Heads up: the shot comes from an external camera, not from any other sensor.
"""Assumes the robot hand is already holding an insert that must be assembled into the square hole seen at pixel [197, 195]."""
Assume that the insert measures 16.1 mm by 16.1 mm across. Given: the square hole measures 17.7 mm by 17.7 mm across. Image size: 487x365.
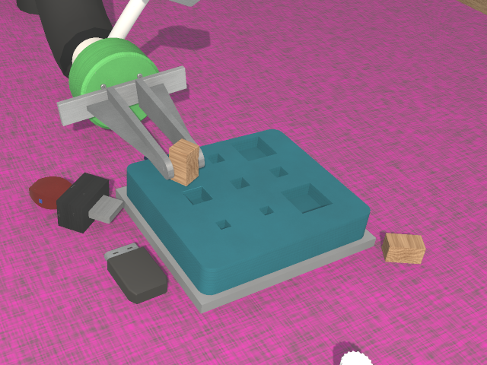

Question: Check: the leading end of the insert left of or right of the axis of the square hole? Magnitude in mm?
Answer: Left, 11.6 mm

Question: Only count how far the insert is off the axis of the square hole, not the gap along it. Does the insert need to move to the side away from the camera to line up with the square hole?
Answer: No

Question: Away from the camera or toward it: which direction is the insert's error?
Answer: Away from the camera.

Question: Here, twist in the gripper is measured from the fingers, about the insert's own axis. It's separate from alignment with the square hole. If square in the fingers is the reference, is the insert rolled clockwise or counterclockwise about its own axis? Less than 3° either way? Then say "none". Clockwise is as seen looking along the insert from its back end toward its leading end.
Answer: Counterclockwise

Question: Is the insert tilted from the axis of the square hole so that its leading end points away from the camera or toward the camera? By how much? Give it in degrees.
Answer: Away, 2°

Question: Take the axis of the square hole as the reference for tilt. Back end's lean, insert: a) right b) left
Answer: b

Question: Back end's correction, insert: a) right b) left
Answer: a

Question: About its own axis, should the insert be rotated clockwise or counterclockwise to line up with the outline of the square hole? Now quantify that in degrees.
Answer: Clockwise, 26°

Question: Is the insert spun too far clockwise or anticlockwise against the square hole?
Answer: anticlockwise
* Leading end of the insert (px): (183, 177)
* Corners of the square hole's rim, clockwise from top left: (182, 191), (202, 186), (213, 198), (193, 204)
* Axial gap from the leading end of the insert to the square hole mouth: 9.8 mm
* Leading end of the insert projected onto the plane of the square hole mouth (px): (183, 187)
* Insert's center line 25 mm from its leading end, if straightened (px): (185, 150)
